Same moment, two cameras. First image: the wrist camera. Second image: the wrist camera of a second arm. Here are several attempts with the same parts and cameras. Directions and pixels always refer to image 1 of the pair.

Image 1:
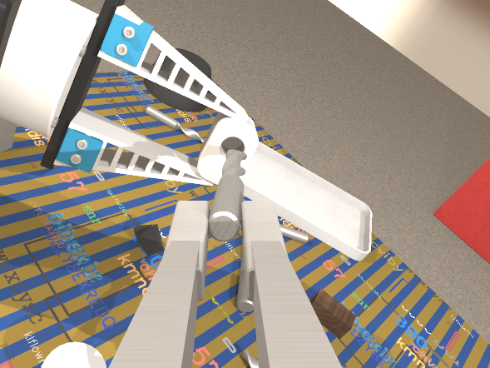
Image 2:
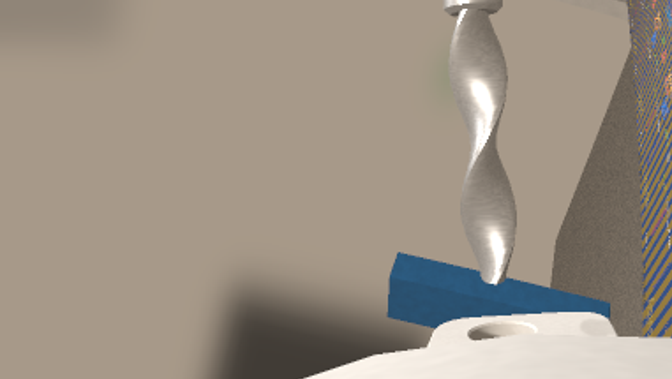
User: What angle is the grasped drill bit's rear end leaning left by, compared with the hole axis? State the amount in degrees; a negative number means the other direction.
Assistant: 4.0
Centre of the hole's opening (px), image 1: (232, 149)
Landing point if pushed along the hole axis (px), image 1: (236, 148)

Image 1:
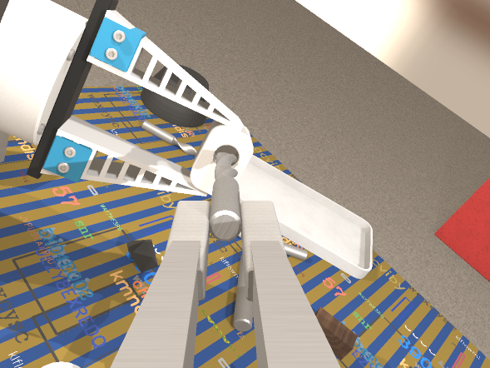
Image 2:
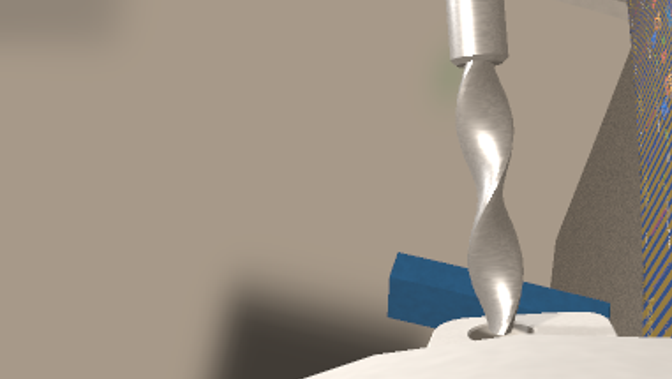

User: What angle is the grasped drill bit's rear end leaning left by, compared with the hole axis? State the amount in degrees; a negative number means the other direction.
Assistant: 0.3
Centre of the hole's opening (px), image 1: (226, 157)
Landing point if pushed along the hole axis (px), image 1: (226, 157)

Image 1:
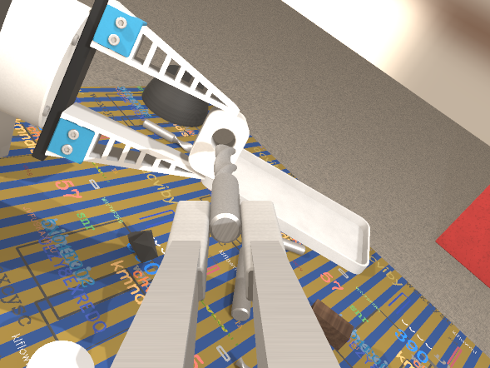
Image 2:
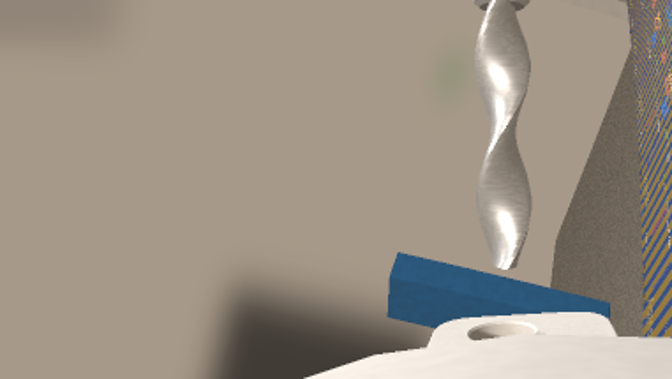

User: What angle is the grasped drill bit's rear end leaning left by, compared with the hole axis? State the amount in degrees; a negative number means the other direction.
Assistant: -0.2
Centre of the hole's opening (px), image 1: (223, 140)
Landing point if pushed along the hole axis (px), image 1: (225, 144)
